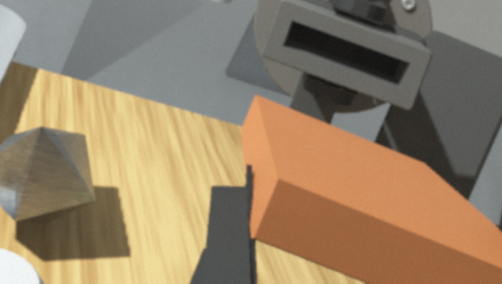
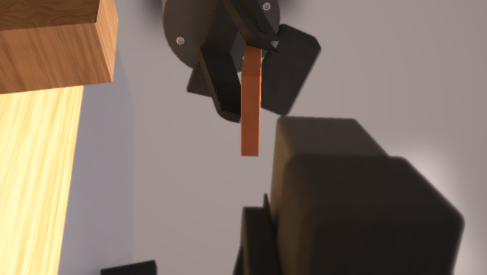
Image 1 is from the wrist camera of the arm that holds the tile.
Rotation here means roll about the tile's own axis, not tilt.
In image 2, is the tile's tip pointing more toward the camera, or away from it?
toward
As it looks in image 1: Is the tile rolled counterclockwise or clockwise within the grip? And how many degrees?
clockwise, 20°
